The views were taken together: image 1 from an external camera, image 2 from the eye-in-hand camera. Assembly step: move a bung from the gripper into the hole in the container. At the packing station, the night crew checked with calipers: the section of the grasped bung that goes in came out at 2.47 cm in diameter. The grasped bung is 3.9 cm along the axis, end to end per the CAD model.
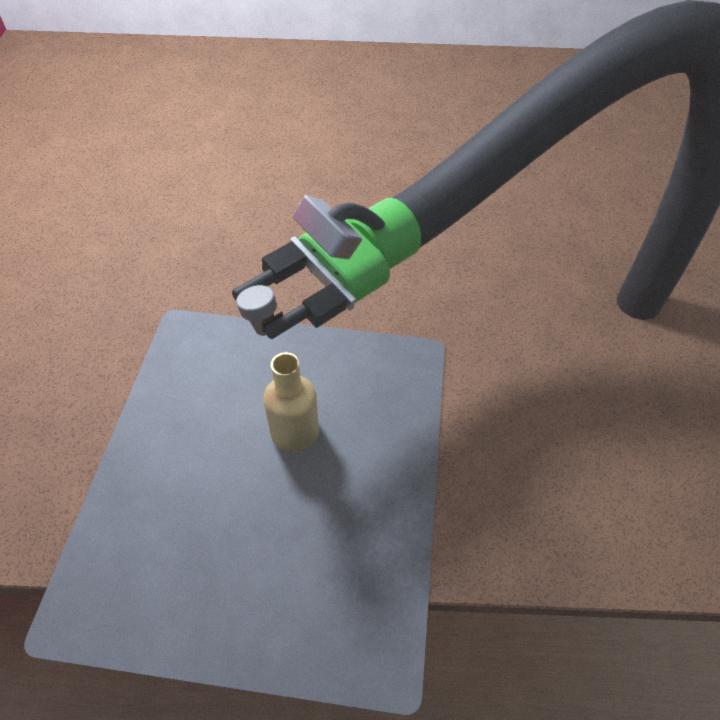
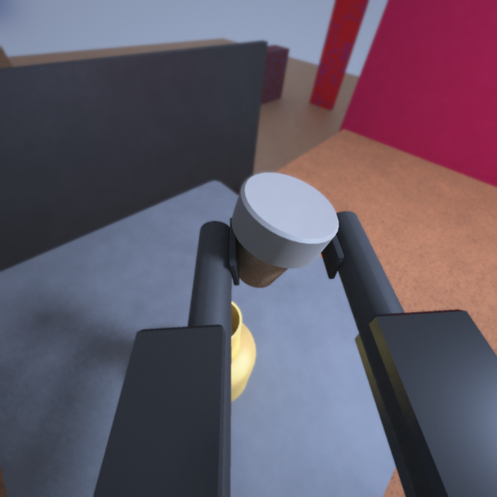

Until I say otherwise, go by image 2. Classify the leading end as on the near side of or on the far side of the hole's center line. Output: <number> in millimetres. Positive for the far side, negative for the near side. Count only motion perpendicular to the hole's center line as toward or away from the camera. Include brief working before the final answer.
Image 2: leading end at [255, 269], hole at [218, 319]
Image 1: leading end at [265, 328], hole at [285, 363]
Let g be the gap along the axis, d the offset away from image 2's camera, and s the offset to the right in image 2
s ≈ 17.0 mm
In image 2 it looks 19.9 mm out along the axis: 0.38 g + 0.91 d - 0.15 s = 19.9
In image 1 it looks 35.3 mm out along the axis: 0.59 g - 0.36 d + 0.72 s = 35.3
Solving: g = 43.1 mm, d = 6.7 mm
Answer: 6.7
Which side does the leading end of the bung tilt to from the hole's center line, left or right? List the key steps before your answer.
Leading end at [255, 269]
30 mm back along its center line: [281, 221]
If it were straight, that would be at [264, 220]
The difference has a component of 17.4 px right
At about 2.82 px/mm, that's 17.4 / 2.82 = 6.2 mm
Its rear end leans asin(6.2 / 30) = 12° that way, so its leading end points left
Answer: left
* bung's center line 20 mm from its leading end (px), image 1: [260, 313]
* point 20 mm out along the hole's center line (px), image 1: [283, 351]
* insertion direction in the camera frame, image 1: [-0.02, 0.59, 0.81]
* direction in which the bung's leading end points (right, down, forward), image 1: [0.13, 0.69, 0.71]
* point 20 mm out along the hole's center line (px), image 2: [217, 303]
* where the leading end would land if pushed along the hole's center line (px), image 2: [247, 310]
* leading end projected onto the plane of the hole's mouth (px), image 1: [270, 355]
